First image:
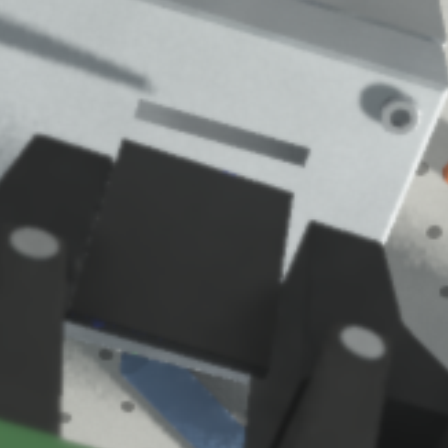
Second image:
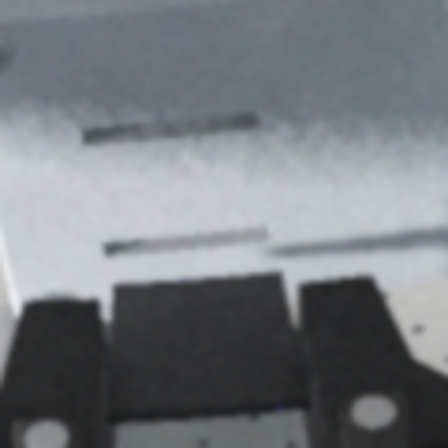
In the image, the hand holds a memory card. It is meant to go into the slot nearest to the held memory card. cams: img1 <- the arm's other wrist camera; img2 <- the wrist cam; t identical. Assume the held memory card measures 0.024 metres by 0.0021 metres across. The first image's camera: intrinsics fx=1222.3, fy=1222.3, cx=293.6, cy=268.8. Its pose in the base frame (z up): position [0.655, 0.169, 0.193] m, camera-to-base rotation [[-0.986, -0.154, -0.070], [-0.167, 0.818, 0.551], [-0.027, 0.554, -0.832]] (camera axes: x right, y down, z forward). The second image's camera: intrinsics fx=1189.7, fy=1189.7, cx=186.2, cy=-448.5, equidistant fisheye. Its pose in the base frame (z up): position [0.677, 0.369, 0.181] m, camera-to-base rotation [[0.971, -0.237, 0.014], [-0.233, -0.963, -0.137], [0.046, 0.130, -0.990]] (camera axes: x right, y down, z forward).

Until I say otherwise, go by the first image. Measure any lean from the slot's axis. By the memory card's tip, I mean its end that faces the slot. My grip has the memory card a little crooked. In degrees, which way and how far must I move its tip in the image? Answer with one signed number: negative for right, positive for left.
1.7°
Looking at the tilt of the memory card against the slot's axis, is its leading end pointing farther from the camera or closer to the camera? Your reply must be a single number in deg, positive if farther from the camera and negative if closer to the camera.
-11.1
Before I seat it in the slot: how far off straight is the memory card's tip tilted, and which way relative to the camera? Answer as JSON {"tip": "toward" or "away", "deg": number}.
{"tip": "toward", "deg": 11.1}
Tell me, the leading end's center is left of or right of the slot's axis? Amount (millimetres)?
Left, 1 mm
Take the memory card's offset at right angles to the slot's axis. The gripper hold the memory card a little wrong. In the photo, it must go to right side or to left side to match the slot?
Right side
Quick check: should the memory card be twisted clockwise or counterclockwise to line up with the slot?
counterclockwise
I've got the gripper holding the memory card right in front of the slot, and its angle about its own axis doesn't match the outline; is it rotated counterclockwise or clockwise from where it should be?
It's rotated 2.1° clockwise from where it should be.
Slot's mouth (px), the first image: (222, 133)
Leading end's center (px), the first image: (207, 169)
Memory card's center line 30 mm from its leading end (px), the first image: (170, 334)
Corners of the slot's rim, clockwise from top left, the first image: (138, 98), (311, 148), (304, 167), (133, 118)
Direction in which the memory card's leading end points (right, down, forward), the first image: [0.09, -0.70, 0.71]
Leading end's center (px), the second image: (197, 283)
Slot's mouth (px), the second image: (186, 242)
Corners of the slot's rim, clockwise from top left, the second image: (101, 242), (270, 225), (271, 240), (103, 257)
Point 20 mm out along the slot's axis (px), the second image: (193, 333)
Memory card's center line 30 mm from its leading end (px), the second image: (208, 404)
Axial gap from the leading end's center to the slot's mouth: 10 mm
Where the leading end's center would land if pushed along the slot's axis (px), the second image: (194, 239)
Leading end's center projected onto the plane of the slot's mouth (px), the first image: (213, 134)
